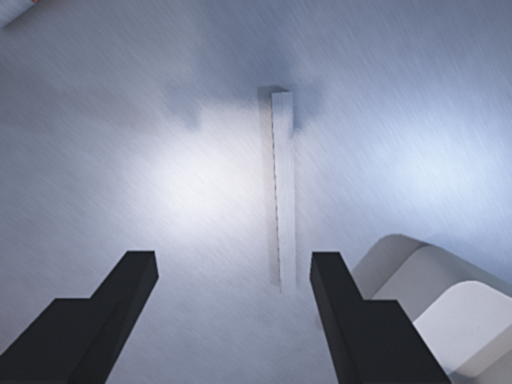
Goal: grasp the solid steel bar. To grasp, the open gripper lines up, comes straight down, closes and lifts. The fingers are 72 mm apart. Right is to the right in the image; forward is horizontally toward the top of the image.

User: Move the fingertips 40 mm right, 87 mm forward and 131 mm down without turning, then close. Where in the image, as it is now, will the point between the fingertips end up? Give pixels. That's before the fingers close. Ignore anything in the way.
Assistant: [292, 74]

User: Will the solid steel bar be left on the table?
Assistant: Yes

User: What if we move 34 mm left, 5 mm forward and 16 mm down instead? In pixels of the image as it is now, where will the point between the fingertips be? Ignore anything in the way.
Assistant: [172, 236]

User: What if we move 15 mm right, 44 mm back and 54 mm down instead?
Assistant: [261, 266]

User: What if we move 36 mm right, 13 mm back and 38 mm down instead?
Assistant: [296, 241]

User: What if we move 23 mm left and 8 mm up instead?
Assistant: [180, 273]

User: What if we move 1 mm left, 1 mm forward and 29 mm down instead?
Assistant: [236, 229]

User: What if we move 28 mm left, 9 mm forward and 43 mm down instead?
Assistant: [194, 206]

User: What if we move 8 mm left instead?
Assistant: [217, 262]

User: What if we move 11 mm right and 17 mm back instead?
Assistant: [256, 290]
